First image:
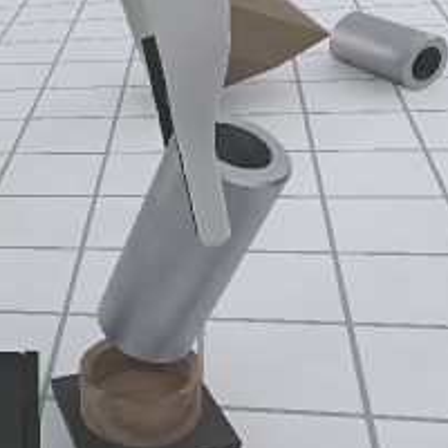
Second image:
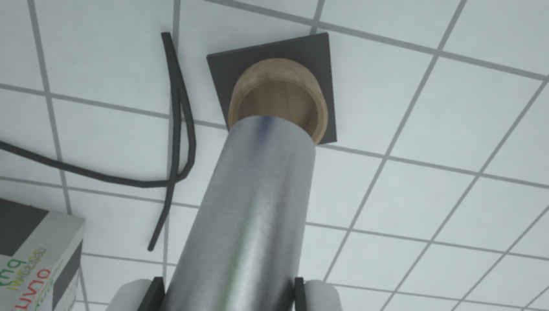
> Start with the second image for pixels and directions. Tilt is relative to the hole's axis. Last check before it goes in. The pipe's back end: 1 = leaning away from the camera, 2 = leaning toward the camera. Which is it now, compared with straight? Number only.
1
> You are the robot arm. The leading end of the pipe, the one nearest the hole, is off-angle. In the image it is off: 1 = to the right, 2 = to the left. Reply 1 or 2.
1
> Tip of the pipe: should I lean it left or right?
Left.
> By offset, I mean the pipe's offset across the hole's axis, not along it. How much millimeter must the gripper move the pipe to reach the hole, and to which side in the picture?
2 mm to the right
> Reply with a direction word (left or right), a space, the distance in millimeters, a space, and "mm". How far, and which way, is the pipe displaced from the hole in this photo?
left 2 mm
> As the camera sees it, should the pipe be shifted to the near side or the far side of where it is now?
the near side
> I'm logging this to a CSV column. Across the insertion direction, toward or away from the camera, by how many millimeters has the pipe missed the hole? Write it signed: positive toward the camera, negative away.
-1
